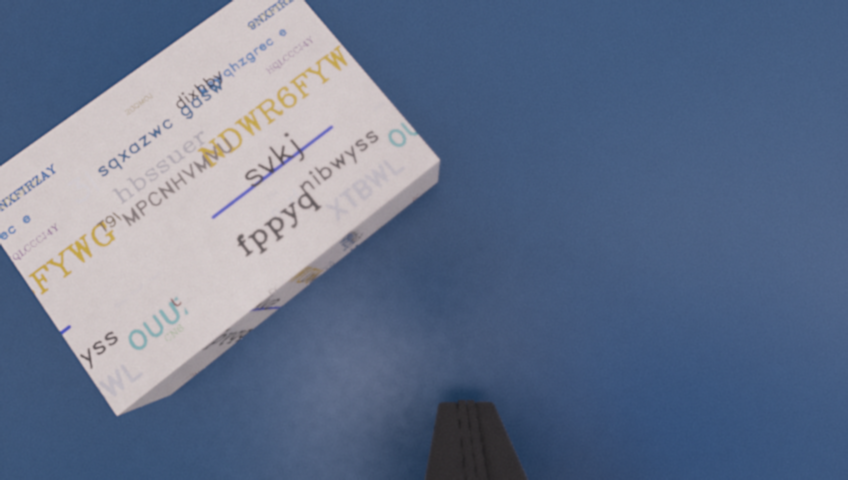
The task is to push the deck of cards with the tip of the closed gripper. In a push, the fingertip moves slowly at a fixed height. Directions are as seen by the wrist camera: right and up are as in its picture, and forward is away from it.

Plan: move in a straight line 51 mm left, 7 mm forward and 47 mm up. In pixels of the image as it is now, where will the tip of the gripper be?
[279, 234]

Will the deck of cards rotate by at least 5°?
No

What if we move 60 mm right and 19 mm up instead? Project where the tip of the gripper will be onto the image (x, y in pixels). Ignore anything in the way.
[695, 341]

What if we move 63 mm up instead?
[465, 170]

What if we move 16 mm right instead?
[526, 413]
